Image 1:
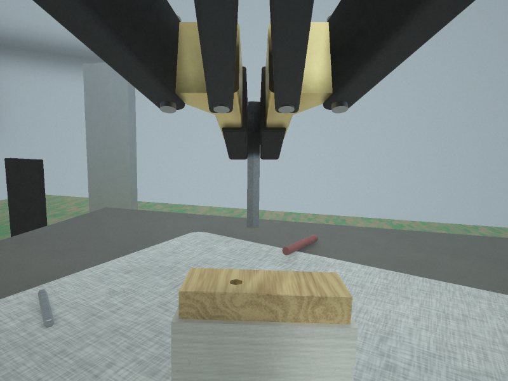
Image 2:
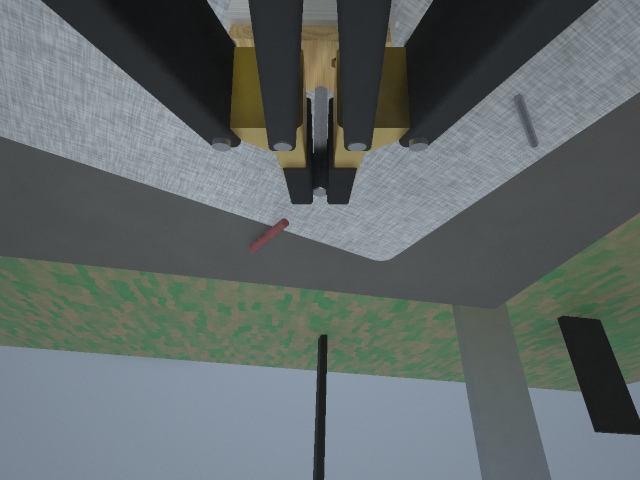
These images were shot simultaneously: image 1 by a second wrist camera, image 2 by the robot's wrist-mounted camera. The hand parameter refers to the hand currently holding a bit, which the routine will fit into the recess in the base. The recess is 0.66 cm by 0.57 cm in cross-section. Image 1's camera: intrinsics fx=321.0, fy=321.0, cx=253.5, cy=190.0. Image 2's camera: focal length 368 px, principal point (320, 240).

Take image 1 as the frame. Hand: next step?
Swing the bit's rear end 4° nearer to the camera, pivoting on its tip. Shift the bit 0.69 cm to the left and 0.40 cm further from the camera. Then guide it straight in.
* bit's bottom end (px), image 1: (252, 227)
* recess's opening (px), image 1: (236, 282)
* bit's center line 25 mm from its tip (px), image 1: (253, 171)
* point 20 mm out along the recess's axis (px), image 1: (237, 241)
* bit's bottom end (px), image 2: (321, 91)
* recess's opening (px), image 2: (337, 63)
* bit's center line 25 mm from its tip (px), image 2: (320, 132)
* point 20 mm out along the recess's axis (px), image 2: (336, 88)
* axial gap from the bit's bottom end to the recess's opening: 2.78 cm
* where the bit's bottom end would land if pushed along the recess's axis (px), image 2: (323, 55)
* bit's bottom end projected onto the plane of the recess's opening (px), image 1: (250, 286)
